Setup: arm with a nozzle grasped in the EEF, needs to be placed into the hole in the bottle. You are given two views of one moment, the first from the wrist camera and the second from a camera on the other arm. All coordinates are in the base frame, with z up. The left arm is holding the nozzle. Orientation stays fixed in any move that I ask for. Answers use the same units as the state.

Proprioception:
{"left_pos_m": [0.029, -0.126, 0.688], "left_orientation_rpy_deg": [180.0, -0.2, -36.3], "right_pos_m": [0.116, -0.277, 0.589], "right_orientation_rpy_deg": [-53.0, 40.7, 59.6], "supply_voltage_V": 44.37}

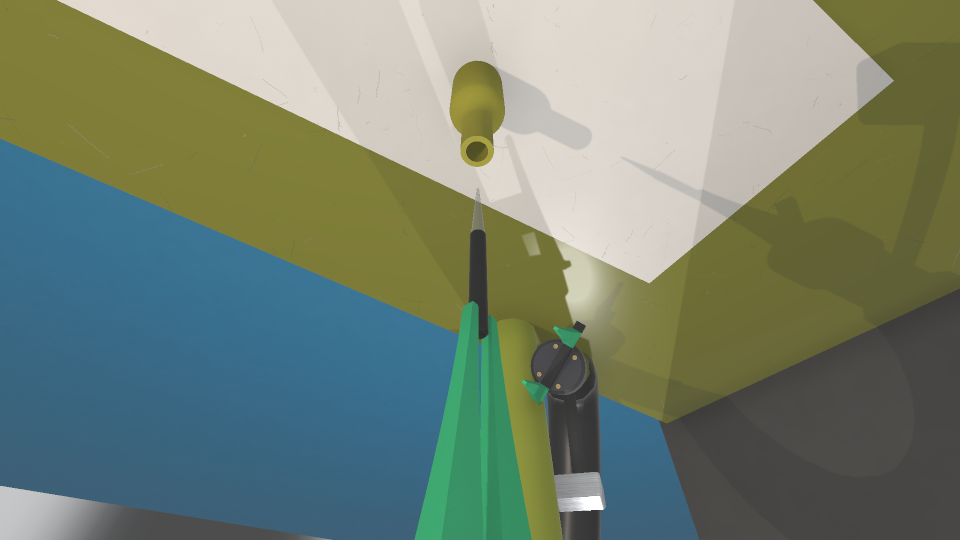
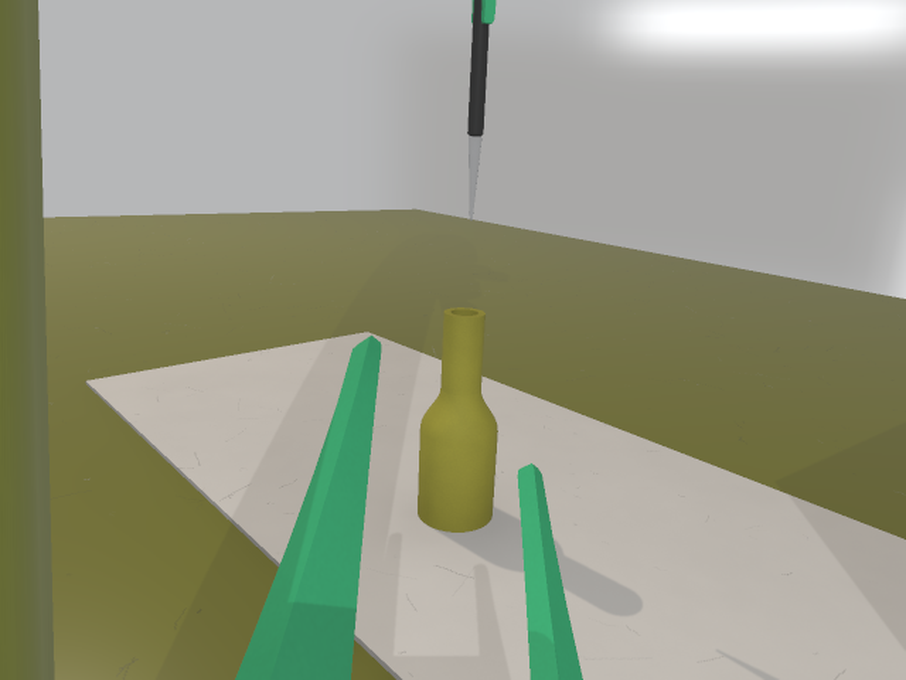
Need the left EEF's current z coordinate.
0.688 m
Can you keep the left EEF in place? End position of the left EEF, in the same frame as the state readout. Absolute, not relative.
[0.029, -0.126, 0.688]
